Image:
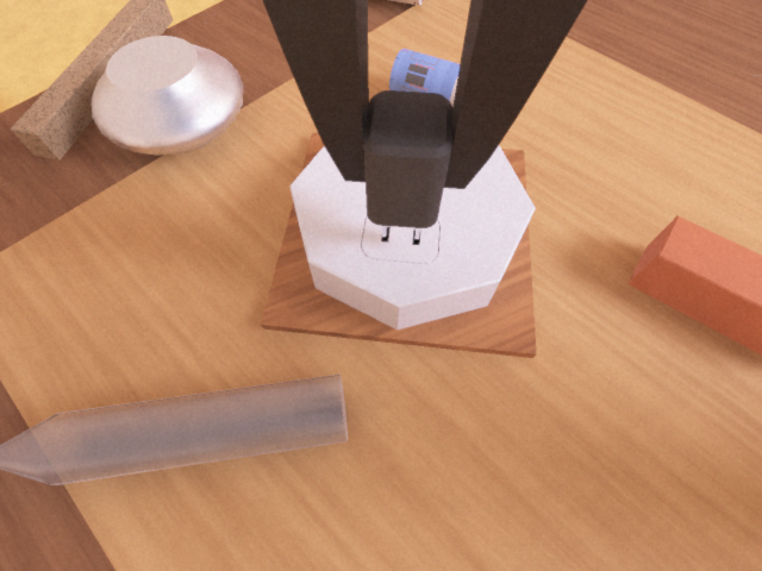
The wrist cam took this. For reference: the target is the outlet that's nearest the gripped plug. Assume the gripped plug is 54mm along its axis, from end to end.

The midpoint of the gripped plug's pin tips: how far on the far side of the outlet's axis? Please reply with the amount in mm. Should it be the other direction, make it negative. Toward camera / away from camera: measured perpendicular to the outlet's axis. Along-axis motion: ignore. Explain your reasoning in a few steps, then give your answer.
Lower end at [400, 231], outlet at [401, 235]
Gap along the axis ≈ 8.1 mm
Pushed straight in, it lands at [400, 243]
Its miss has a component of 8.1 px toward the camera
Scale that way ≈ 2.03 px/mm
Offset = 8.1 / 2.03 = 4.0 mm
Answer: -4.0

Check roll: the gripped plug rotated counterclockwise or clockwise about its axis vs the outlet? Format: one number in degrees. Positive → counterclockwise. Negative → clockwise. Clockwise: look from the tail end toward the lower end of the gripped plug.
2
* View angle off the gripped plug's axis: 36 deg
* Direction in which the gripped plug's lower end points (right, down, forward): [0.00, 0.48, 0.88]
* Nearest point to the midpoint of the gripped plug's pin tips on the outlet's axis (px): [402, 223]
